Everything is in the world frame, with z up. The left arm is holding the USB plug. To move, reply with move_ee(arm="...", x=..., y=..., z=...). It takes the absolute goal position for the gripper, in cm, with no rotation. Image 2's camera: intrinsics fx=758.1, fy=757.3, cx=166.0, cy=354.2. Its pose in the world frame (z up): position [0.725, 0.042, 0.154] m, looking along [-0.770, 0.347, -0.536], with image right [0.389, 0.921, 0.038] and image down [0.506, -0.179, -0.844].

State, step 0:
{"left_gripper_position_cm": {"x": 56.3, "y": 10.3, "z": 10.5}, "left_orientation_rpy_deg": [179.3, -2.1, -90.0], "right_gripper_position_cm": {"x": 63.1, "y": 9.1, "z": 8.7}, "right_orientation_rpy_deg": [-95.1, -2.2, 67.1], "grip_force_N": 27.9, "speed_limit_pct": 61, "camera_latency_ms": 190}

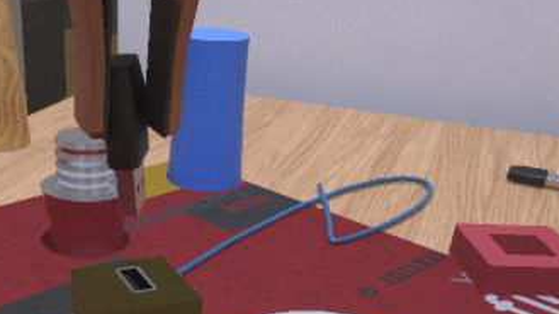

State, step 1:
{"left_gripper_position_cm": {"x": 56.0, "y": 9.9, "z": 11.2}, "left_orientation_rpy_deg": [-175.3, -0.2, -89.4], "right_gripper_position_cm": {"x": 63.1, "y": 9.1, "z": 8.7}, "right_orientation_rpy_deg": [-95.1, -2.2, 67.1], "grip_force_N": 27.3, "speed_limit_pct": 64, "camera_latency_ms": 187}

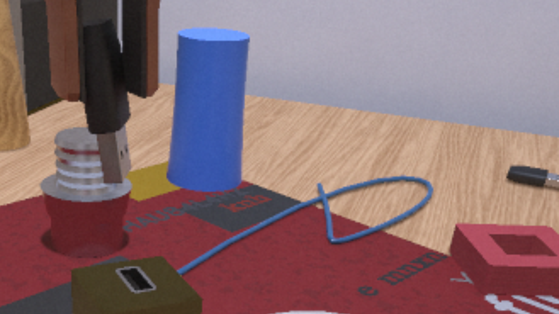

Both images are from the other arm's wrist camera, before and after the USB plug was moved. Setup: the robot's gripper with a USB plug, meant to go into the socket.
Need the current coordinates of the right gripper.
{"x": 63.1, "y": 9.1, "z": 8.7}
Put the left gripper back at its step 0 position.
move_ee(arm="left", x=56.3, y=10.3, z=10.5)
